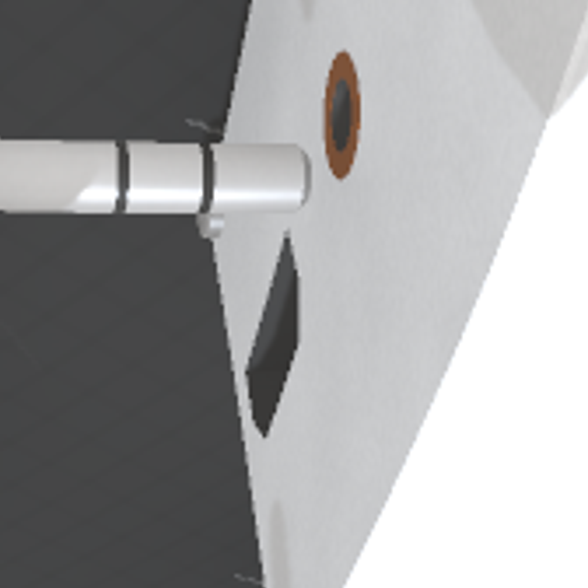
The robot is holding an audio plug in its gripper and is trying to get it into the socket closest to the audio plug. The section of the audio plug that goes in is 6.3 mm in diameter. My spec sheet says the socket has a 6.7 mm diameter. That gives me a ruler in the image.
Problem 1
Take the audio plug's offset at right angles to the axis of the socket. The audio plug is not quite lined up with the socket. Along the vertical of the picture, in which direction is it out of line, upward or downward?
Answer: Downward
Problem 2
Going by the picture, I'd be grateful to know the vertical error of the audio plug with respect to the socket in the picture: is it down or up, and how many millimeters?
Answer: Down, 5.7 mm
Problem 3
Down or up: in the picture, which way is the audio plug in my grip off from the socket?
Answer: down
